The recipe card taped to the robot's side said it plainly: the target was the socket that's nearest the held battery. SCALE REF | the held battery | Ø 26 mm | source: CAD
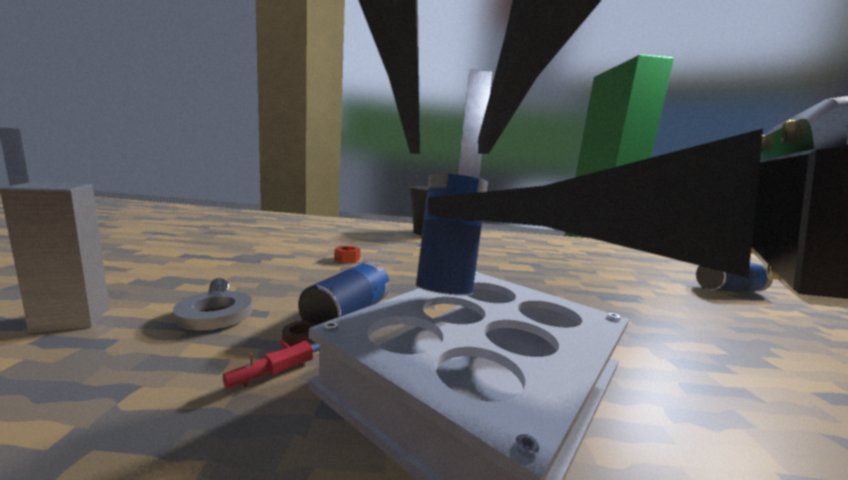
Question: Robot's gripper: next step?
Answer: Tilt the held battery's upper end 11.5 deg toward the camera, pivoting on its bottom. Shift the held battery 5 mm right and 3 mm toward the camera. Then guide it straight in.
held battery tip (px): (444, 289)
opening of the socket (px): (453, 309)
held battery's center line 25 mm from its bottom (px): (451, 234)
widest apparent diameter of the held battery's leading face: 58 px
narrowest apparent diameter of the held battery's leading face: 10 px
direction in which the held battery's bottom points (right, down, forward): [-0.13, 0.99, 0.03]
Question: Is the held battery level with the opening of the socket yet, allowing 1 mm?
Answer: no
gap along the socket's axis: 8 mm
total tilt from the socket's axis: 11.5 deg
